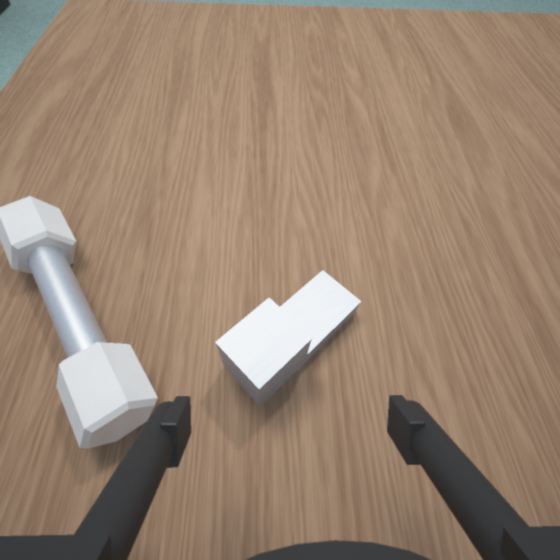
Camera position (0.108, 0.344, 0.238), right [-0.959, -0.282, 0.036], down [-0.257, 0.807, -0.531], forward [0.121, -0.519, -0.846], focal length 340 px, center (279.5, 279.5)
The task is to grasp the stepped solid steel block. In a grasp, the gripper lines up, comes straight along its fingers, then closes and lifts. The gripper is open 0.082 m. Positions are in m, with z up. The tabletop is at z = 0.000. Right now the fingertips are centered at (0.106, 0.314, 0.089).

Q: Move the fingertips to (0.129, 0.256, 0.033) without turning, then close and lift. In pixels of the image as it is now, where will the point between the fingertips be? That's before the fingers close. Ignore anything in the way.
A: (275, 329)

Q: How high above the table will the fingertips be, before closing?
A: 0.033 m

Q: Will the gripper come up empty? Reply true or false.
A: false

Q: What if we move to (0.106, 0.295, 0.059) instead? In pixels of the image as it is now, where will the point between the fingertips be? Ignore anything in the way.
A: (297, 387)

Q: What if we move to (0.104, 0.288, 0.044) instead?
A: (301, 384)

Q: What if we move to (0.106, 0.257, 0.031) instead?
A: (308, 342)

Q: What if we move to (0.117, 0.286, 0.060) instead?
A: (281, 365)

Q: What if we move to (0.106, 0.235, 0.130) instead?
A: (344, 210)

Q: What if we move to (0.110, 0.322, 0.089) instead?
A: (276, 430)

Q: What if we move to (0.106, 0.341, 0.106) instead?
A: (272, 485)

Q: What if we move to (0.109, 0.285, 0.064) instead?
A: (297, 365)
